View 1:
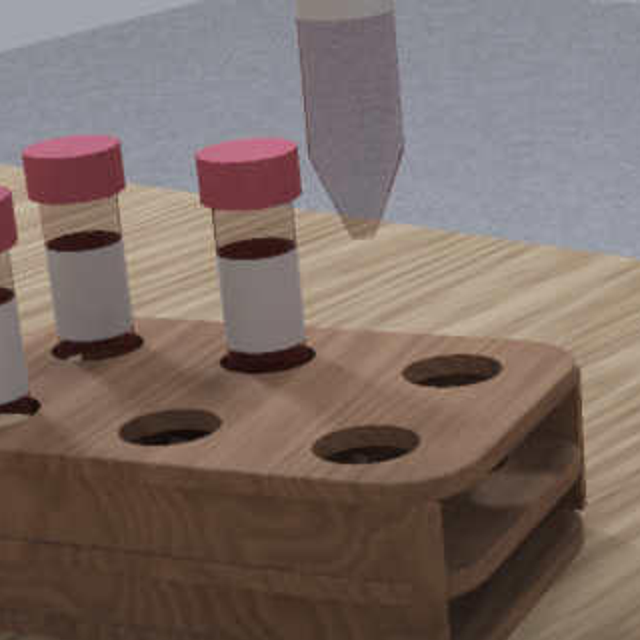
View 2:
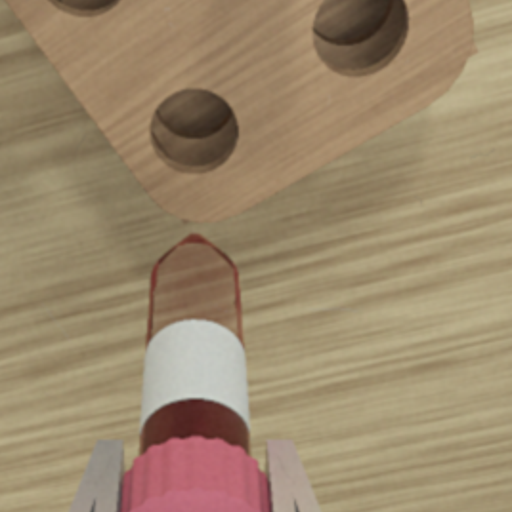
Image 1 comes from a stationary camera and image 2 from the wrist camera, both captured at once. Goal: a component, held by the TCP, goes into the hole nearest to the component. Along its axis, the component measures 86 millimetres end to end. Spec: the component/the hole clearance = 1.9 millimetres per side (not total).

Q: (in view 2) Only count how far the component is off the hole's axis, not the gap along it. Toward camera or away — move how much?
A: 5.3 mm toward the camera.
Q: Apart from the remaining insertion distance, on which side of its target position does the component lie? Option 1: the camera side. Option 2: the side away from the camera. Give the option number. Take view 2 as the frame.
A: 2
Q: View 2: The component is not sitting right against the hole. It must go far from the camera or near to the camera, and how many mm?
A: Near to the camera, by 5.3 mm.
